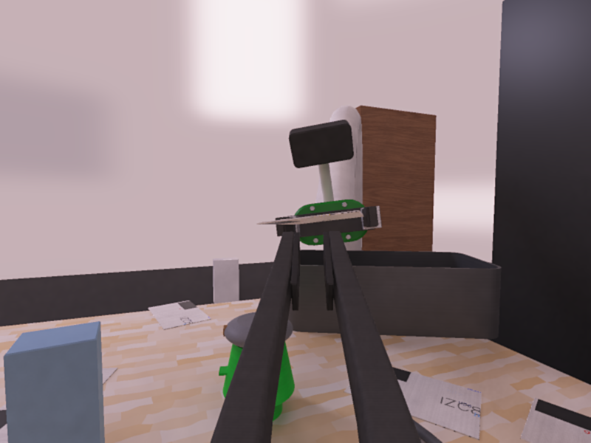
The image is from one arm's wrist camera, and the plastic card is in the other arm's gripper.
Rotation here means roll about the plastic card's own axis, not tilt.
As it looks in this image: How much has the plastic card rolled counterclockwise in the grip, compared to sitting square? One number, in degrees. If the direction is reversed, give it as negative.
0.0
